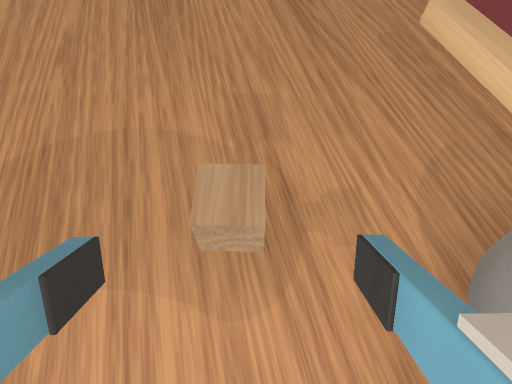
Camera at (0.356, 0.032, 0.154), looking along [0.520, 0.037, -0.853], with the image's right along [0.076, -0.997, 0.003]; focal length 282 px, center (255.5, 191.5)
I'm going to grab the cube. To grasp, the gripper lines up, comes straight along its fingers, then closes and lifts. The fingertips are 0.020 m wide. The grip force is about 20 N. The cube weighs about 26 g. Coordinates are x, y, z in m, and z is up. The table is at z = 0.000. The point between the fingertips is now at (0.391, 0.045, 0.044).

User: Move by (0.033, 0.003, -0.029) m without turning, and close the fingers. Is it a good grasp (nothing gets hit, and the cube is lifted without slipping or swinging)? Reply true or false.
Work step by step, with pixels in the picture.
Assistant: Open fingertips: (143, 216) and (326, 215)
Their height above the table: 0.015 m
Way in: clear.
The fingers overlap it by 0.025 m from their tips.
Width at the pads: 0.034 m
Once gripped, the pads press on it head-on.
Weight: about 26 g
Center of mass: (232, 209)
The pads can hold that.
Answer: true

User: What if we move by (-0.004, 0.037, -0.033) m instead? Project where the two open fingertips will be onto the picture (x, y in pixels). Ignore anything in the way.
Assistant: (56, 282) and (260, 281)

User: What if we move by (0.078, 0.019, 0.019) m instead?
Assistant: (103, 89) and (309, 88)
